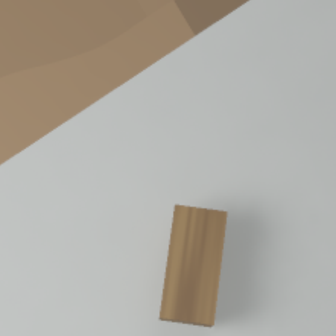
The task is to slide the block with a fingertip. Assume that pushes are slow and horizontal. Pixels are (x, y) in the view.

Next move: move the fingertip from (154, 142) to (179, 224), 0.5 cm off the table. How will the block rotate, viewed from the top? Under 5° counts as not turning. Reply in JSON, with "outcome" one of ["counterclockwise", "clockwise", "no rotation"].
{"outcome": "no rotation"}
